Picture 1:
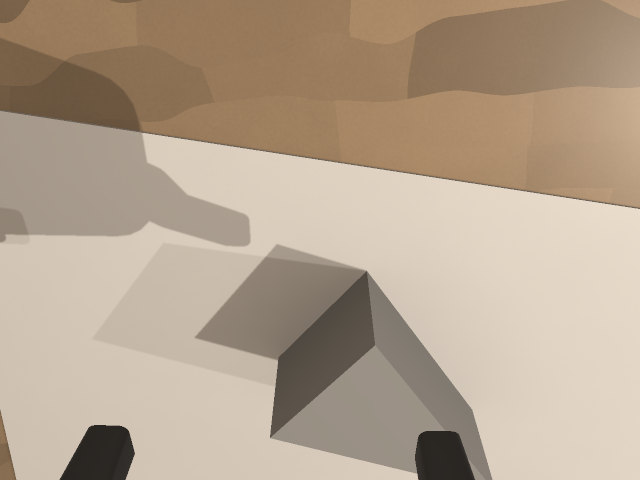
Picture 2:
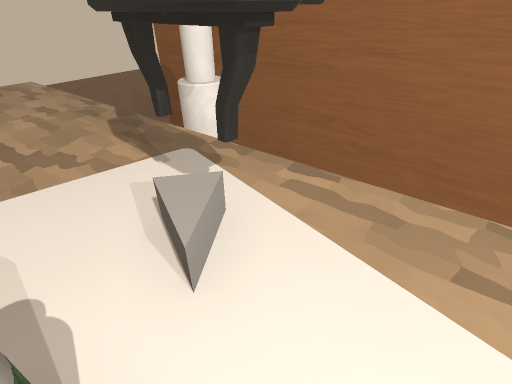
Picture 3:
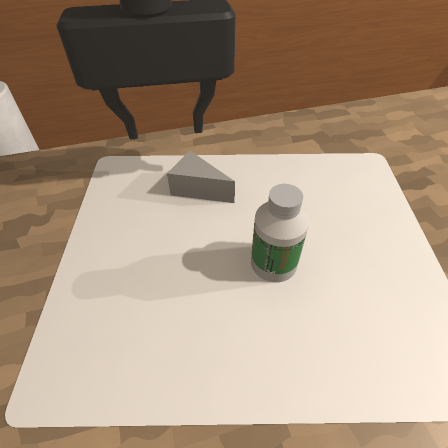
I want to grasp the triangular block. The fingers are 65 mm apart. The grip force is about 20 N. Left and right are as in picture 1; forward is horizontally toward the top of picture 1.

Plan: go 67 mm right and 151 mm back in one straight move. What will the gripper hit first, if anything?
The bottle
